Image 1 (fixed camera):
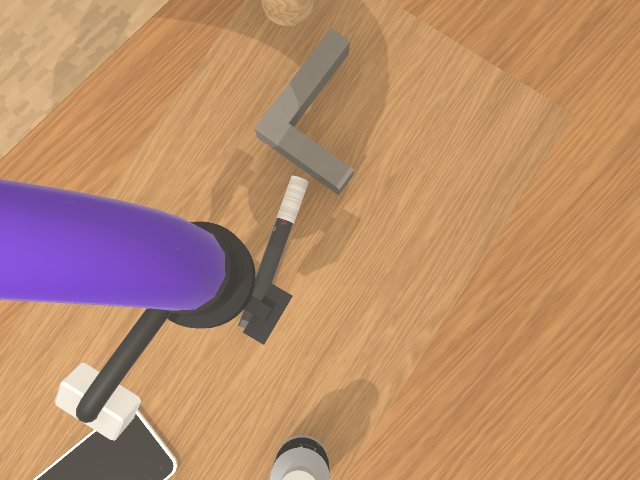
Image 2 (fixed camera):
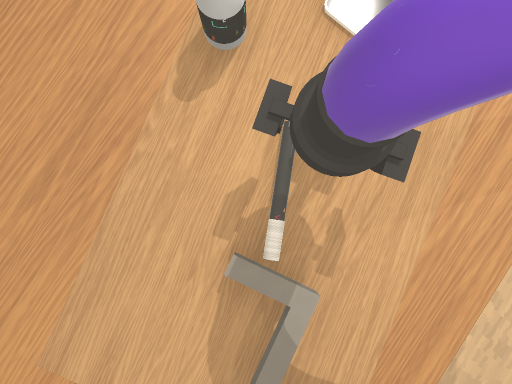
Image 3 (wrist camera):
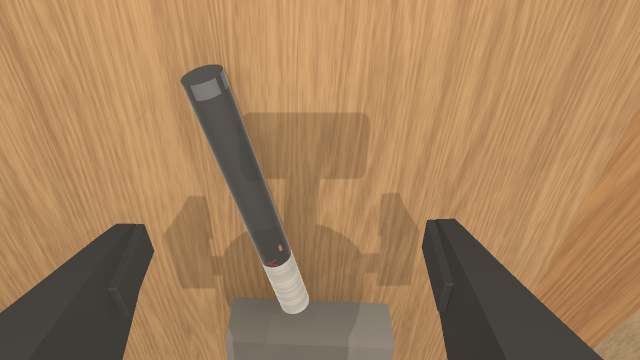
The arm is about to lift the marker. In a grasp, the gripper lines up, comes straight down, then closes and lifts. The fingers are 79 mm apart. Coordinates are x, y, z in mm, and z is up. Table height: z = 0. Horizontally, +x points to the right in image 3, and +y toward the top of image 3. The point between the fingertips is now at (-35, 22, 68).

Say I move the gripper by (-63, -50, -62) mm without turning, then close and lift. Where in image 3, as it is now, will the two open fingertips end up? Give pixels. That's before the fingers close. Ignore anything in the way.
(82, 214) and (249, 211)

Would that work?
No.

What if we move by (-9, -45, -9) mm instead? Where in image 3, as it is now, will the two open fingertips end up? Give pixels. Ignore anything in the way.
(162, 304) and (376, 301)

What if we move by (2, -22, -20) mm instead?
(187, 238) and (409, 235)

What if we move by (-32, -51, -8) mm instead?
(104, 316) and (314, 314)

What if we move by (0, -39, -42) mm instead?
(202, 228) and (391, 225)
